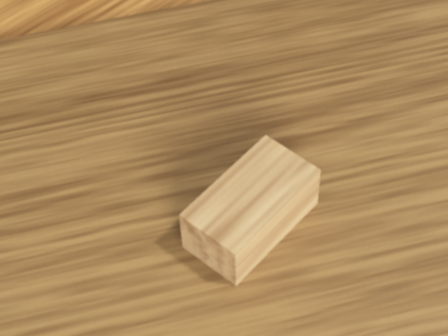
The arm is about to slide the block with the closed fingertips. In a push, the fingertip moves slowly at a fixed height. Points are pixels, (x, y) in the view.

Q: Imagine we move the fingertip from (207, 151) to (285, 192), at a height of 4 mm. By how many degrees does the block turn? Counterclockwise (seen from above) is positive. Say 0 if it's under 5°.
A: -45

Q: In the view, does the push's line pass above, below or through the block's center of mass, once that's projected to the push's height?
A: Above it
